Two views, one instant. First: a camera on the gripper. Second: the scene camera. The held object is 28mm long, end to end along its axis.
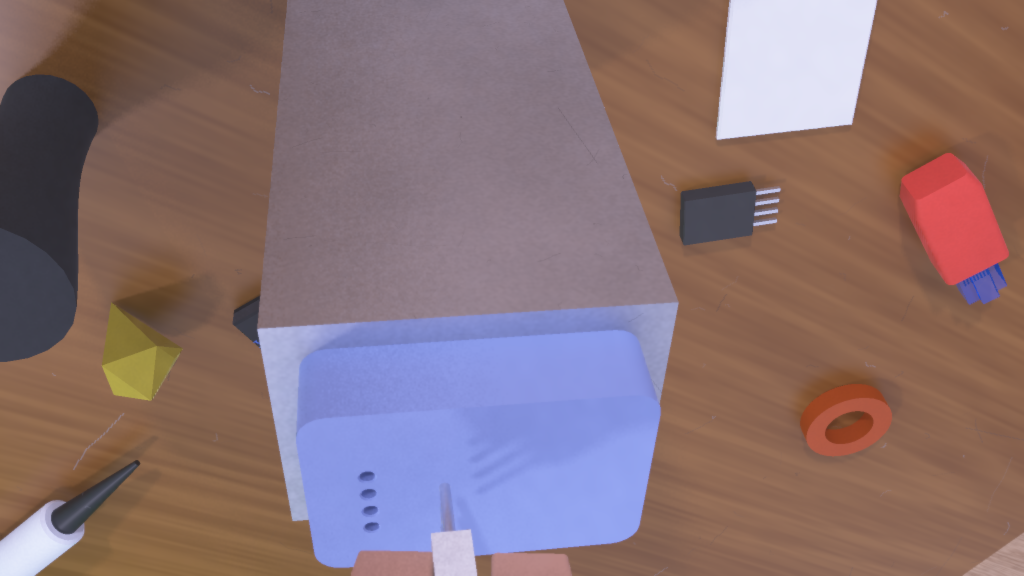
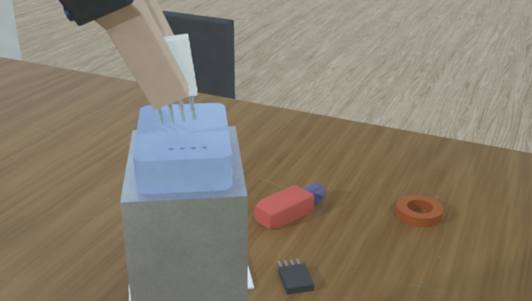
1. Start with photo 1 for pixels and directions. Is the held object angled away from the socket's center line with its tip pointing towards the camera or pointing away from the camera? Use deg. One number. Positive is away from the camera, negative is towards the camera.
6
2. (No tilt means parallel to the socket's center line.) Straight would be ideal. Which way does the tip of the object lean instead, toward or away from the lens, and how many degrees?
Away from the lens, 6°
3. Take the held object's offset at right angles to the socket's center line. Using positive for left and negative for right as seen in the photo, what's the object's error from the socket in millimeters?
-9 mm
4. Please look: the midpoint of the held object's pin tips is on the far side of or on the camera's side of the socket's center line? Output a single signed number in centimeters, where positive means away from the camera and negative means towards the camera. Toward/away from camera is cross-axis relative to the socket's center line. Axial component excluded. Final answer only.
-0.3
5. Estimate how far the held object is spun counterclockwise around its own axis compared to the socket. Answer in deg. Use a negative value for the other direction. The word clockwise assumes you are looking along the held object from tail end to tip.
0
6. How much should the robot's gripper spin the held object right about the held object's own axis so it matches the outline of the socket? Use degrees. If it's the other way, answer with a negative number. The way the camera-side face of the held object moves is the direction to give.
0
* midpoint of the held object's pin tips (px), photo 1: (445,516)
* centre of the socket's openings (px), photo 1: (369,503)
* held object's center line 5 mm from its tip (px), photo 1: (448,547)
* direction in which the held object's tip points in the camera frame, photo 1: [-0.14, -0.56, 0.82]
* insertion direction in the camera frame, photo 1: [-0.13, -0.65, 0.75]
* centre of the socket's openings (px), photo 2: (187,147)
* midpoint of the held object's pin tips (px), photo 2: (178,121)
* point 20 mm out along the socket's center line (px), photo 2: (184,88)
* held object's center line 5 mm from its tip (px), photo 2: (176,107)
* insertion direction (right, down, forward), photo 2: [-0.01, 0.90, 0.44]
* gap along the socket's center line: 0.5 cm
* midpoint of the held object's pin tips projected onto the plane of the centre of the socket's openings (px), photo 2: (179,135)
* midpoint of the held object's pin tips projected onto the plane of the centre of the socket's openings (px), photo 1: (442,484)
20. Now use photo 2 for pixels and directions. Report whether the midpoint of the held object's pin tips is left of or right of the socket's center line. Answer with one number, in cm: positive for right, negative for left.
-0.2
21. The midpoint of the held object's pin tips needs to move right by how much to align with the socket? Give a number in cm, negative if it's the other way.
0.2
